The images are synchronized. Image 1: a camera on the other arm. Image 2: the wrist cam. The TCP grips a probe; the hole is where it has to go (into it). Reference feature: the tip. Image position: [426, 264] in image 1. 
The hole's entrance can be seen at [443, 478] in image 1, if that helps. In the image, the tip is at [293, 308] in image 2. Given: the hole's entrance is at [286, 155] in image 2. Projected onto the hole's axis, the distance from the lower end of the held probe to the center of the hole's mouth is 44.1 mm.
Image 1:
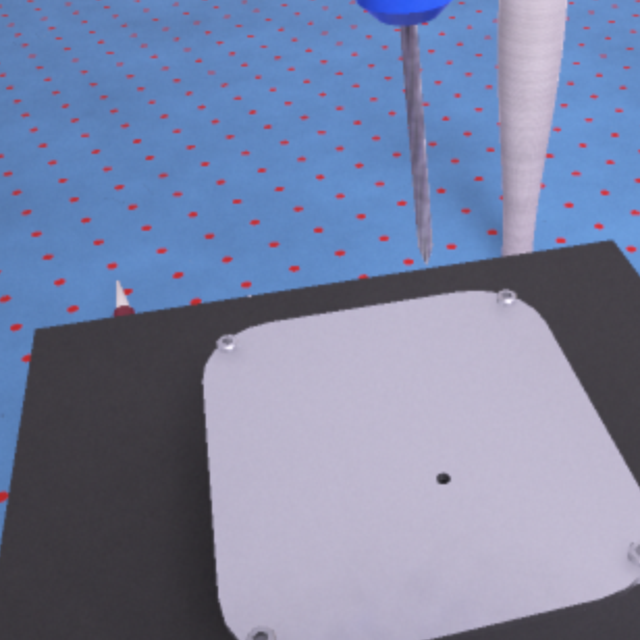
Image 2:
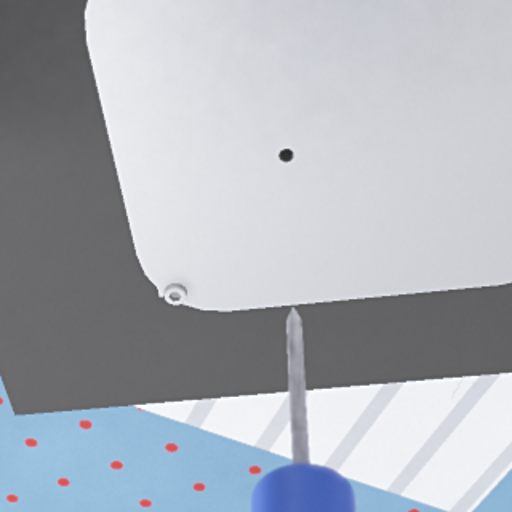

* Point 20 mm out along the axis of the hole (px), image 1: [442, 392]
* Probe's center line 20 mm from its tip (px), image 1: [416, 126]
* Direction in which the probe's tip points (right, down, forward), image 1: [0.05, 0.75, 0.66]
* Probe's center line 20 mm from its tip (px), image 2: [298, 406]
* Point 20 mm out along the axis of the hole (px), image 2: [289, 221]
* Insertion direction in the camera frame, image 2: [0.03, -0.65, 0.76]
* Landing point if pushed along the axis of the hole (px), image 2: [286, 144]
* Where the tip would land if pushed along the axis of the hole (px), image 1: [431, 480]
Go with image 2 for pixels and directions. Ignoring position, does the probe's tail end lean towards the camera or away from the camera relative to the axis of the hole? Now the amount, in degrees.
2.6° towards
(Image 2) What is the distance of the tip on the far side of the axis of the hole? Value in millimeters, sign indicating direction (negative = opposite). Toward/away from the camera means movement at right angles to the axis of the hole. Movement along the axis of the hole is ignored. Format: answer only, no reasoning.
-2
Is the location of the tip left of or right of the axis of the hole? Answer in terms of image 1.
Left
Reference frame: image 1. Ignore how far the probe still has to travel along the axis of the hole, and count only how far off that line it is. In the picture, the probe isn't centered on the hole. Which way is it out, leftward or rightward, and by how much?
Leftward, 2 mm
